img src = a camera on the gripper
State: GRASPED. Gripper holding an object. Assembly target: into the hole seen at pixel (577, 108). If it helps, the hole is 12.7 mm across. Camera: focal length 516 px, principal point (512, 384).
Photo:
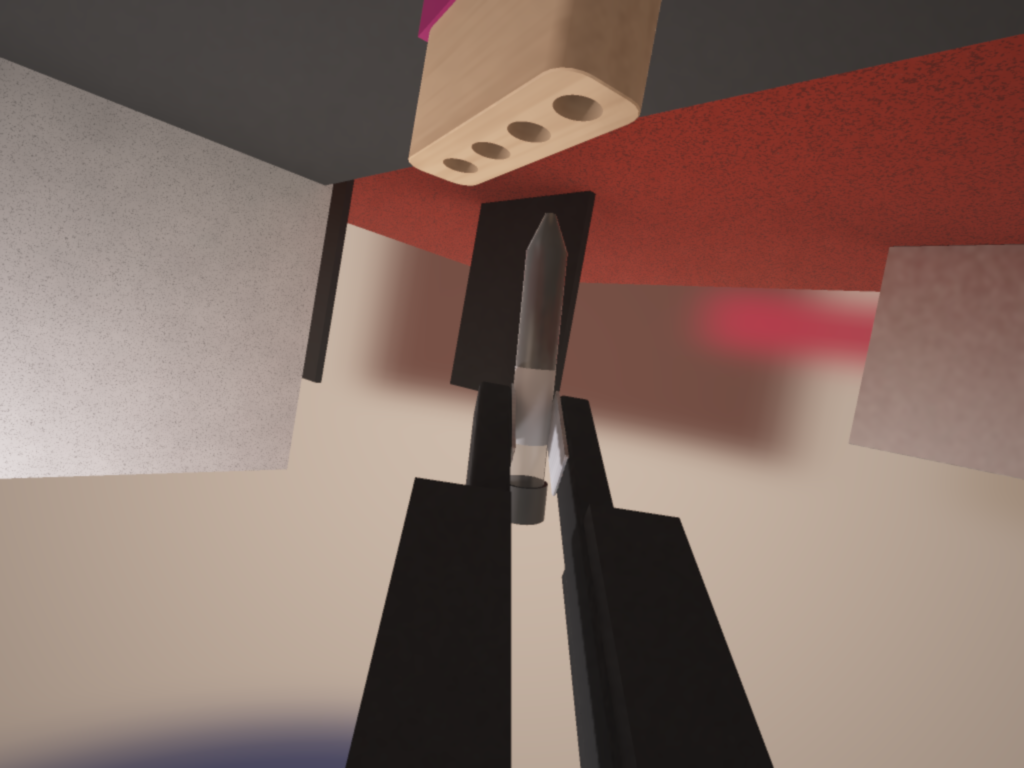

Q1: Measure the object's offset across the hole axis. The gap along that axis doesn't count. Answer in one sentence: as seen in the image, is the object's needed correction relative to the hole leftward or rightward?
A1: Its needed correction is rightward.
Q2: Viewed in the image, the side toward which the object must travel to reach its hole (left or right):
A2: Right
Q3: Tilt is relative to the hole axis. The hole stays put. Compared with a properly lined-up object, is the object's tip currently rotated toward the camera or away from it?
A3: The tip is rotated 3° toward the camera.
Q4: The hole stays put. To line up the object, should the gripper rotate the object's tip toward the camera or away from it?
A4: Rotate the tip 3° away from the camera.
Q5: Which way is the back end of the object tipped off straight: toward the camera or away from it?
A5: The back end is tipped away from the camera.
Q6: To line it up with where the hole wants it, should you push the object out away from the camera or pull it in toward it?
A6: Pull in
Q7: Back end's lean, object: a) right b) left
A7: a
